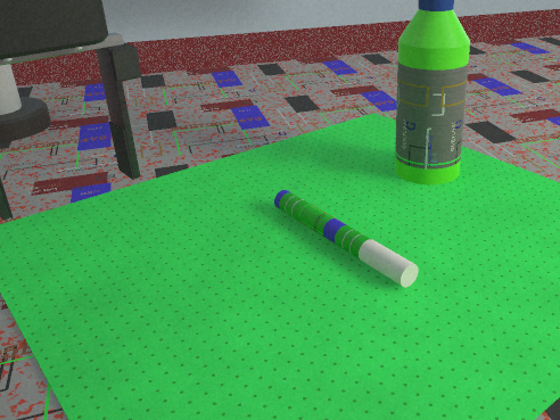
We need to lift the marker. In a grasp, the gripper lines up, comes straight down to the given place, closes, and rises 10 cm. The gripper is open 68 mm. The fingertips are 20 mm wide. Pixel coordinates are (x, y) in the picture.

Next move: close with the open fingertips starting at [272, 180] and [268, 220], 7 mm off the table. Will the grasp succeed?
No
